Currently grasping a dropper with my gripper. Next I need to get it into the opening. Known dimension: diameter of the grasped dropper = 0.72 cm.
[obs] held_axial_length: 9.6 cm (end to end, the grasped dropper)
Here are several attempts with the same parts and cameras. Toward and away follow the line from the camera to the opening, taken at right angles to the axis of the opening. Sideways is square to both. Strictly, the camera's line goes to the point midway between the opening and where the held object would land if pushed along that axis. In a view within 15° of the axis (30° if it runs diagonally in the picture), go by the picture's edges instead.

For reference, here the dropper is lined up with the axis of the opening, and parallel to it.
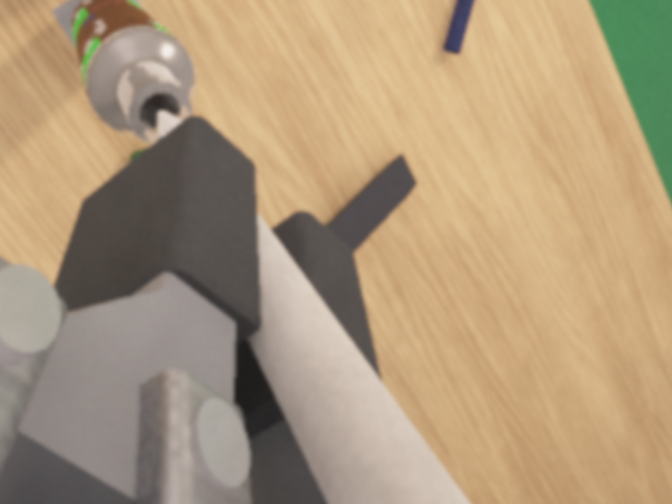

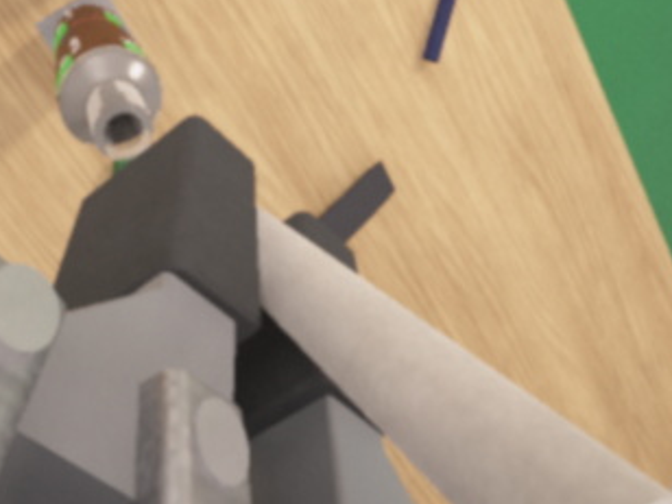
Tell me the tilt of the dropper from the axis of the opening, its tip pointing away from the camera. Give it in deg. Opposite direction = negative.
6.1

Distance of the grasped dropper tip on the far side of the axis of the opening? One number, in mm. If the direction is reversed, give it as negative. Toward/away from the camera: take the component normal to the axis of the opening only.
1.2

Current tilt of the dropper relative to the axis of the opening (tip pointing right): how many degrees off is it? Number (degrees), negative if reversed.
-7.5

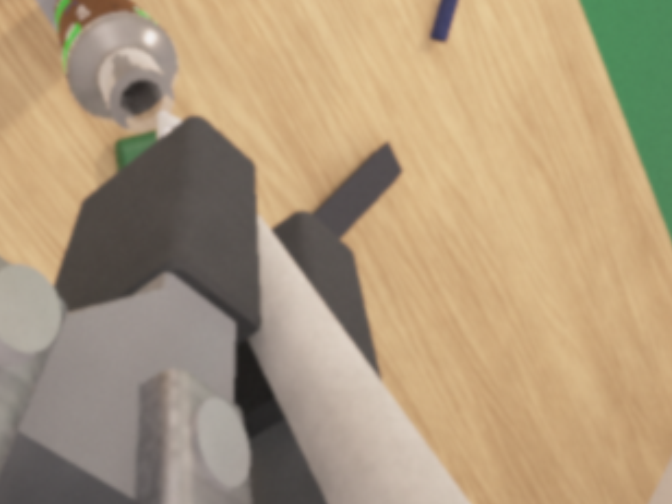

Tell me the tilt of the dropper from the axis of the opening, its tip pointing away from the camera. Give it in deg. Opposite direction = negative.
1.5

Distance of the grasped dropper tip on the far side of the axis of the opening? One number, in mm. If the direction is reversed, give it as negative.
4.4

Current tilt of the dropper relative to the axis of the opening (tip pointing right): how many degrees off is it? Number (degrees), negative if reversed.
0.4

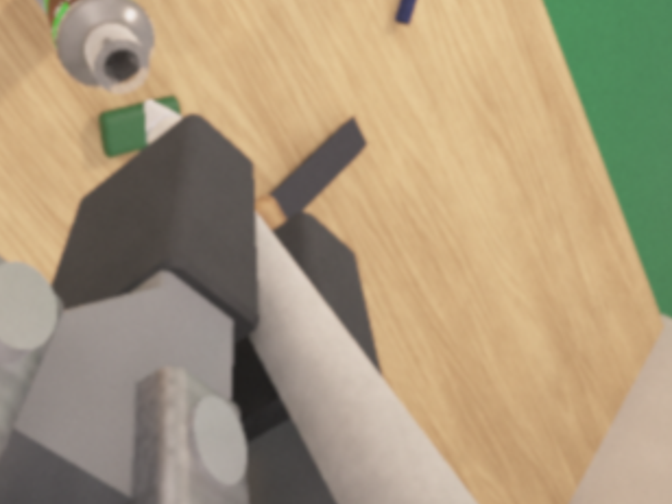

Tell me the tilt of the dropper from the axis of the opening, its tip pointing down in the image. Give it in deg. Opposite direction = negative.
0.0

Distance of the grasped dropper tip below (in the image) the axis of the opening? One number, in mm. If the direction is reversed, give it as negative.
1.6

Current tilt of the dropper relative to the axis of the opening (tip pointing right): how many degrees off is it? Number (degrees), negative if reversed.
0.0

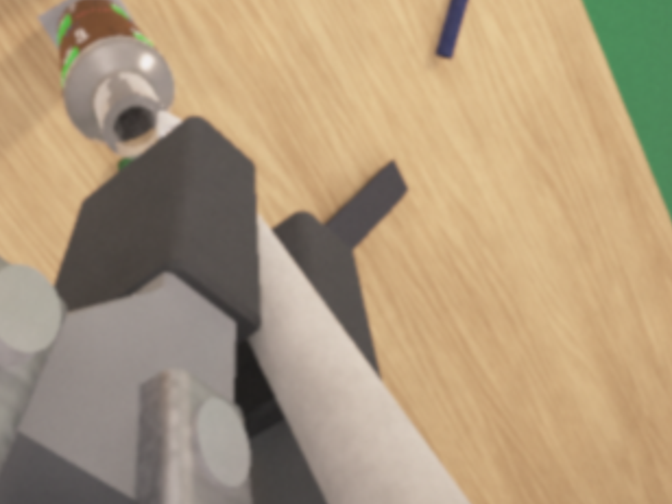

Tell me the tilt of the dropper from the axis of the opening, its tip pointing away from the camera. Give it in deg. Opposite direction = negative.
0.0

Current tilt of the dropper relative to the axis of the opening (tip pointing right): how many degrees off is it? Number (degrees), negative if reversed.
0.0

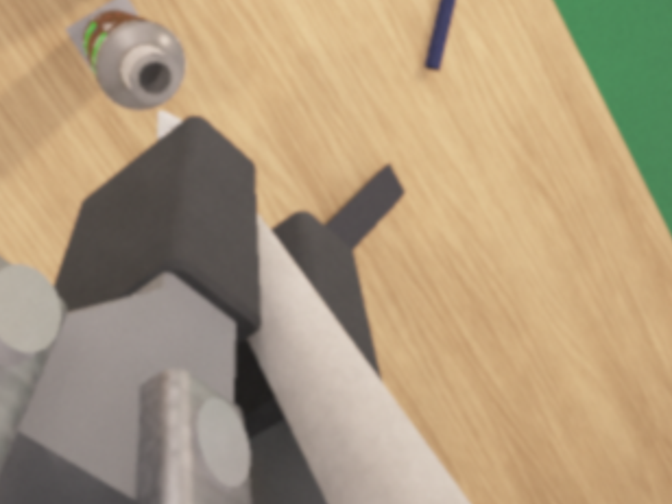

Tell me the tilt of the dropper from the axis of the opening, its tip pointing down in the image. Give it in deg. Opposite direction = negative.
-5.5

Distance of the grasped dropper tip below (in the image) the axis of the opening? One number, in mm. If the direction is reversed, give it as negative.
2.5

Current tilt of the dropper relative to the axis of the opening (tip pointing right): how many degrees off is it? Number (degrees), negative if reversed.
-0.8
